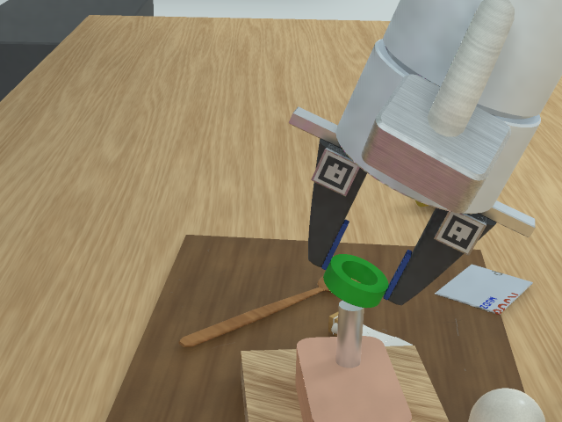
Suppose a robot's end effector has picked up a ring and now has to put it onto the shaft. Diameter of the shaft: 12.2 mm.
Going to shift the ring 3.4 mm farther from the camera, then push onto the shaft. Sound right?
No. Swing the ring's back end 21° left and 4° farther from the camera, pivoting on its leading end. Then make that move, and push it straight on.

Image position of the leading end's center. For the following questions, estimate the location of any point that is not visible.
[351, 288]

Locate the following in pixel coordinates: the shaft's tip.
[351, 304]

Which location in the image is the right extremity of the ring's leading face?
[380, 299]

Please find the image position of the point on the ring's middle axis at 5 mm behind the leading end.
[356, 280]

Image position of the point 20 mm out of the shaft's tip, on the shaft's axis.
[353, 267]

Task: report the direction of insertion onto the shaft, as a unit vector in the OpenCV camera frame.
[-0.02, 0.92, 0.38]

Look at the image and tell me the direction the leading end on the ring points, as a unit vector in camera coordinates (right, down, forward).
[-0.37, 0.82, 0.44]

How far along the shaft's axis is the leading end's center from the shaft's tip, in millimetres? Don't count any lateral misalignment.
10.7 mm

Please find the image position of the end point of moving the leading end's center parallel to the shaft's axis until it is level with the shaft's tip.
[350, 308]
